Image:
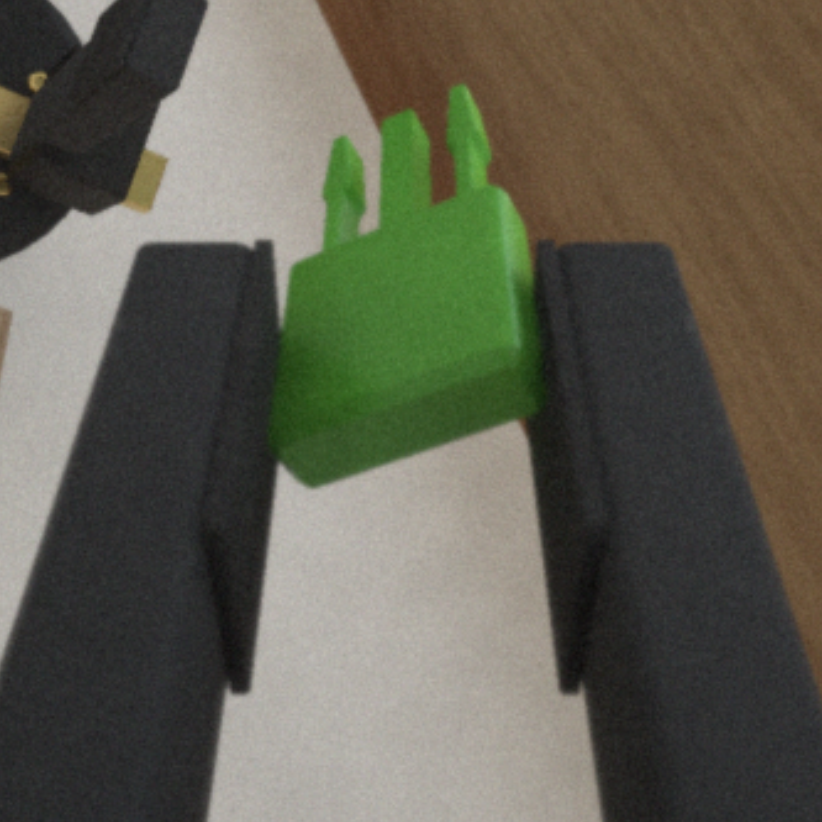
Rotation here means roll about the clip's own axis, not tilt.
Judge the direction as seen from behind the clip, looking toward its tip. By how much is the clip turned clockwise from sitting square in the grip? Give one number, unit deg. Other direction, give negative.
-26.4
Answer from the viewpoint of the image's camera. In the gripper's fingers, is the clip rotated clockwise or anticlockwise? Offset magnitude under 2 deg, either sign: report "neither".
Anticlockwise
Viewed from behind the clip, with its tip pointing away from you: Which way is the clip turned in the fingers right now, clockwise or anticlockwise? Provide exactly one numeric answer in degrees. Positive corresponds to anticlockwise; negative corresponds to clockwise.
26.4
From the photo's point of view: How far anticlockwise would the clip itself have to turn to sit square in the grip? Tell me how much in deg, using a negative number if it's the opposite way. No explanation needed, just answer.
-26.4
